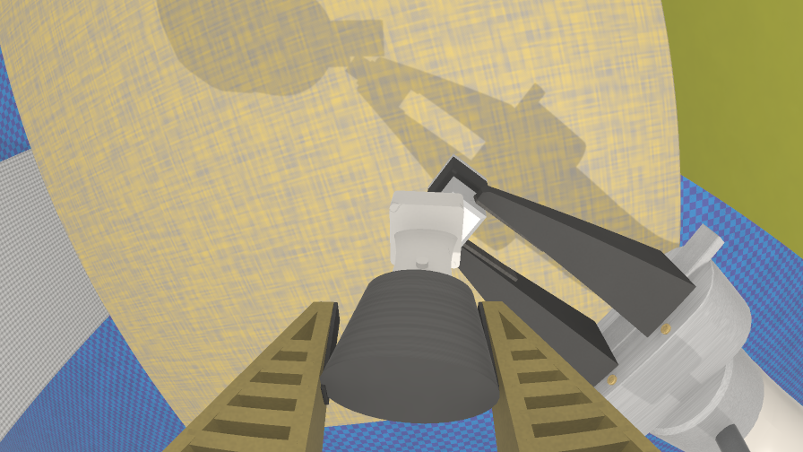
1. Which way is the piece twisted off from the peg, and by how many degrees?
Counterclockwise, 34°
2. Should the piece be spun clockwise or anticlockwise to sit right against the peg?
clockwise
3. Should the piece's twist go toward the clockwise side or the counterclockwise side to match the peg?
clockwise
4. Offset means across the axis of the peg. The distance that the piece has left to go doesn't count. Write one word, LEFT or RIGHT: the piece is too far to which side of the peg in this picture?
LEFT
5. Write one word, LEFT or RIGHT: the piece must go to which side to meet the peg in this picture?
RIGHT
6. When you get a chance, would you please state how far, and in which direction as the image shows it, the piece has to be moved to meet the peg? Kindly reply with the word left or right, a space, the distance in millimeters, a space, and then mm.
right 9 mm
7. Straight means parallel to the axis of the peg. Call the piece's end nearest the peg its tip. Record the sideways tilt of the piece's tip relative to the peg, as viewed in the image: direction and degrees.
Left, 2°
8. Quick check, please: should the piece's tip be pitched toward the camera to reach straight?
No
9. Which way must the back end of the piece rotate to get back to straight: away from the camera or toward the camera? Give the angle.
Toward the camera, 10°
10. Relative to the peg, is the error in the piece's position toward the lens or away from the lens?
Toward the lens
